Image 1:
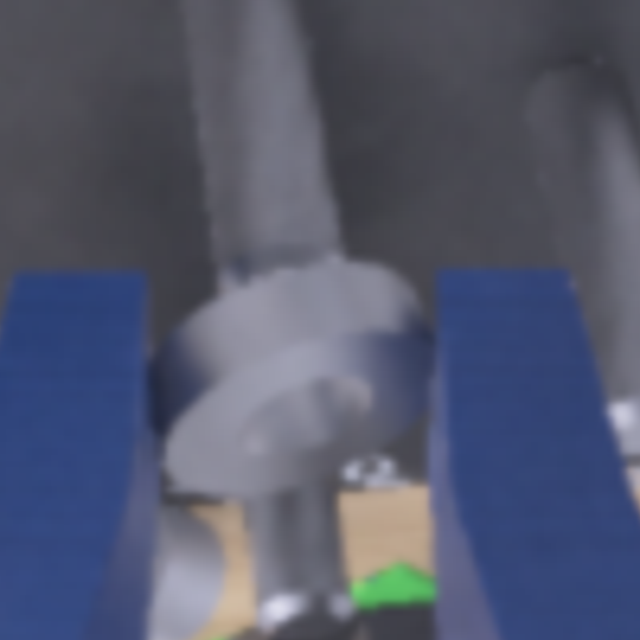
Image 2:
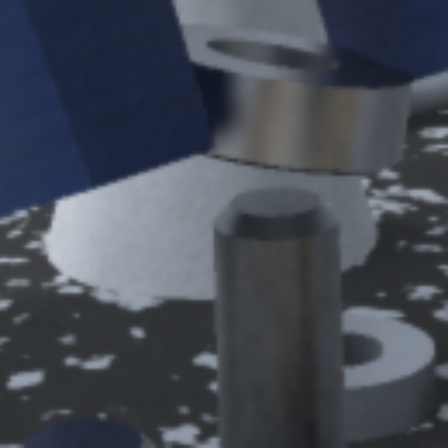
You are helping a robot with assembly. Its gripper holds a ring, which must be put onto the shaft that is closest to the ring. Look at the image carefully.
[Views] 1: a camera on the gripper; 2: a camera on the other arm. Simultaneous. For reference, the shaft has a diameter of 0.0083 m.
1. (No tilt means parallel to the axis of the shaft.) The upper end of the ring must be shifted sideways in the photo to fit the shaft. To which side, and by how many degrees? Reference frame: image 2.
Left, 11°

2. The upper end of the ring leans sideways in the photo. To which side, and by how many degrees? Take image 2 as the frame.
Right, 11°

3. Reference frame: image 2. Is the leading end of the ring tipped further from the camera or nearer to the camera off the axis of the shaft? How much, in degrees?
5 degrees nearer

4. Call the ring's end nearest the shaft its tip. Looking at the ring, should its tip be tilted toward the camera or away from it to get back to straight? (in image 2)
away
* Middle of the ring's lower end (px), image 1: [278, 346]
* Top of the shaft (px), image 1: [284, 293]
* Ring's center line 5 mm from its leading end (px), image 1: [303, 411]
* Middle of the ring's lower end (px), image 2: [259, 137]
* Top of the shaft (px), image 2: [275, 201]
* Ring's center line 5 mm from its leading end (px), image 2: [271, 60]
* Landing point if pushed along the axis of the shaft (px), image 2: [260, 202]
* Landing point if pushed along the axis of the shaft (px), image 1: [270, 291]

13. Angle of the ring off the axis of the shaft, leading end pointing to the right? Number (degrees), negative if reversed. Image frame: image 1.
-12
